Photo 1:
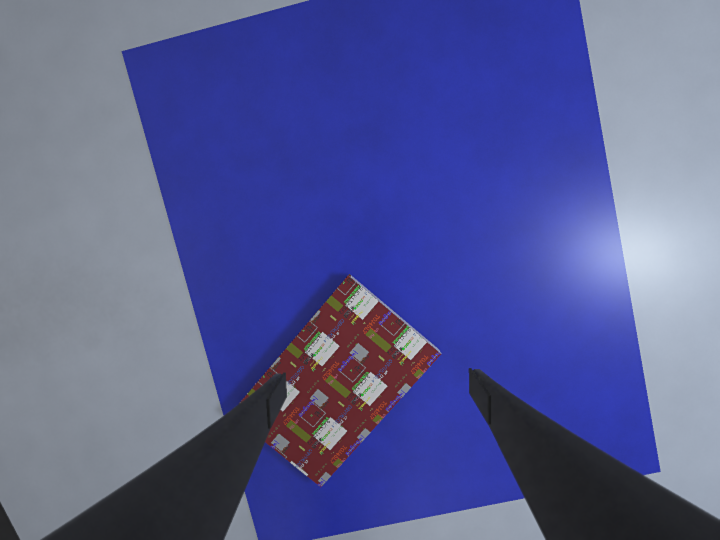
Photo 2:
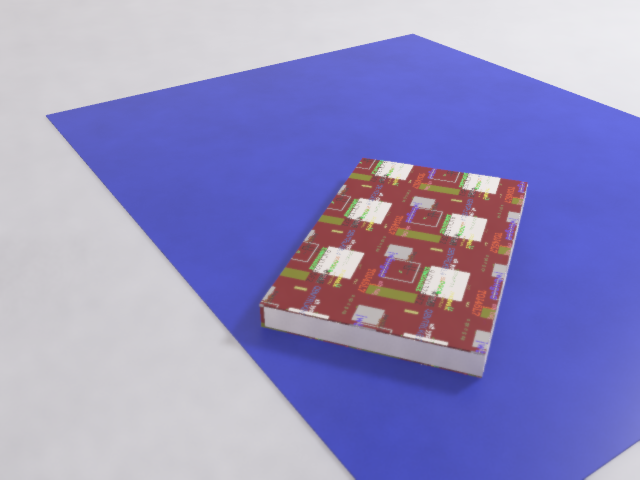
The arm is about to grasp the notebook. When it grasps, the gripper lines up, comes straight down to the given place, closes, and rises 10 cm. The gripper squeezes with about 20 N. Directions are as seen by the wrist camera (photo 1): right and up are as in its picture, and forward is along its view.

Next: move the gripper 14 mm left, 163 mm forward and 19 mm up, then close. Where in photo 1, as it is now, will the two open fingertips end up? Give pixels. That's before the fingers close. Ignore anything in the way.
(308, 301) and (395, 298)

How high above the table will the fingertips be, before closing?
7 mm

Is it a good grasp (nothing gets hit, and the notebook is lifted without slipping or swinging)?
No

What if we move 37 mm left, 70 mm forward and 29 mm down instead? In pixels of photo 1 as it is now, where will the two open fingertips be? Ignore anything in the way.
(245, 398) and (369, 396)

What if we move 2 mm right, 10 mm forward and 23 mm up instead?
(296, 322) and (467, 317)

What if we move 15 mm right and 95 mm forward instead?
(338, 340) and (450, 337)

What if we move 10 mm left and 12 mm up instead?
(260, 353) and (441, 349)
